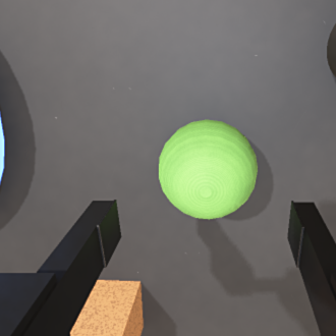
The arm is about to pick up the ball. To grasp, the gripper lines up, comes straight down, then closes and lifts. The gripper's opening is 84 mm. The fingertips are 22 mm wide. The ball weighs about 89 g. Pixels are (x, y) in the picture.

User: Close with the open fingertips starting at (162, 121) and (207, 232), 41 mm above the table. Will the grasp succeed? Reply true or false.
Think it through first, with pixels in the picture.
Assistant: Way in: clear.
The fingers overlap it by 25 mm from their tips.
Width at the pads: 61 mm
Once gripped, the pads press on it about 15° from head-on.
Weight: about 89 g
Center of mass: (208, 169), 15 mm horizontally from the middle of where it's gripped
The pads can hold that.
Answer: true
